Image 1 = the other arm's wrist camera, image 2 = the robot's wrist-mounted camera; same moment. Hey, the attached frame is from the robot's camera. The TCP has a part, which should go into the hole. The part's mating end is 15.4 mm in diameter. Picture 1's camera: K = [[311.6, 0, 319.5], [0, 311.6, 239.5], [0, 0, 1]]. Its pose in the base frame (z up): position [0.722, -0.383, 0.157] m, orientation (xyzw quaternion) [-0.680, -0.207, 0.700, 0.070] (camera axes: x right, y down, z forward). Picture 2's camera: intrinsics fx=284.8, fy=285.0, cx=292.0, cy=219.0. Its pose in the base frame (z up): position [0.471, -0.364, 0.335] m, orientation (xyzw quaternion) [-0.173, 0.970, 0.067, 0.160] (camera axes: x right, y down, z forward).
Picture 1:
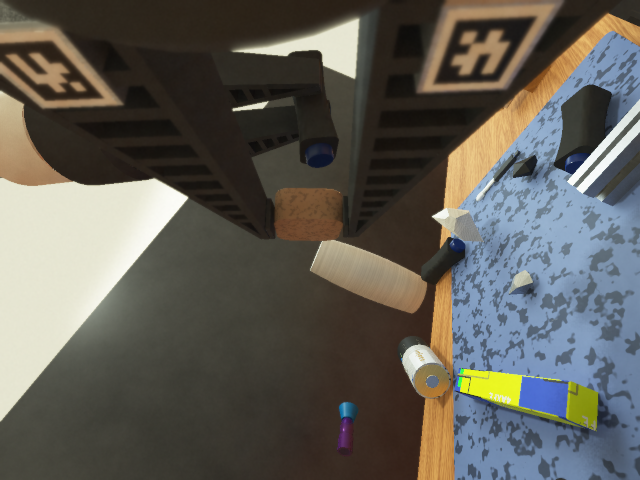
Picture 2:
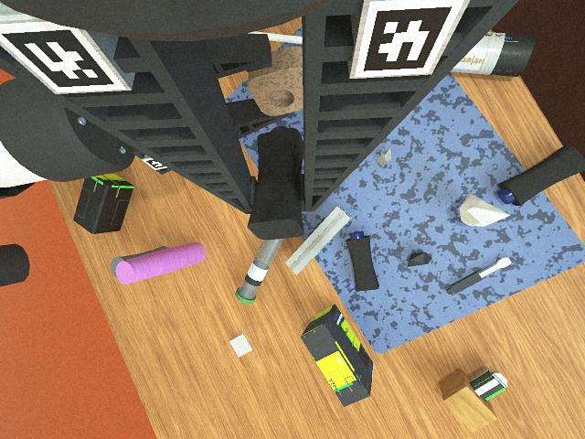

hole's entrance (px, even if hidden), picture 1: (314, 201)
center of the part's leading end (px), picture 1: (320, 161)
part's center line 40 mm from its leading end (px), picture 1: (309, 100)
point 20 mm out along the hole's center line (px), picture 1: (314, 167)
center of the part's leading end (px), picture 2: (282, 135)
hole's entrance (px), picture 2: (281, 99)
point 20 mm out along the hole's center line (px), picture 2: (281, 126)
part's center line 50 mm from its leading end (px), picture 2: (277, 207)
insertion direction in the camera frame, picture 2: [-0.02, -0.95, 0.32]
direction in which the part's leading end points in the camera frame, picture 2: [0.03, -0.89, 0.46]
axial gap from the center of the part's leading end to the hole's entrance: 24 mm
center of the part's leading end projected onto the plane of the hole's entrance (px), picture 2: (281, 103)
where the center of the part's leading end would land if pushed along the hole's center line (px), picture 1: (320, 200)

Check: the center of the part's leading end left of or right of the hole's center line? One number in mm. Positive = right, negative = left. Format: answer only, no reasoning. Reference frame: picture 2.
0

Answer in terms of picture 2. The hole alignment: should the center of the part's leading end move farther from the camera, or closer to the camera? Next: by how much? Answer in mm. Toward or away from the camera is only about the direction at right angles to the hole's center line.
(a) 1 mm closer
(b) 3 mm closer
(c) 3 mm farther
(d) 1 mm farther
b

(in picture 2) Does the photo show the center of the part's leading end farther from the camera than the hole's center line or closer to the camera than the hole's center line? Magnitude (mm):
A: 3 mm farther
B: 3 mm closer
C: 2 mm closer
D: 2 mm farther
A

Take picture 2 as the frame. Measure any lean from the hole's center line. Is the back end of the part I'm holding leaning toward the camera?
Yes.

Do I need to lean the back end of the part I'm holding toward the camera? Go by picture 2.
No.

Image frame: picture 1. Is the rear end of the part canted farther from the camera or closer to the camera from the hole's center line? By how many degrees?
closer, 1°
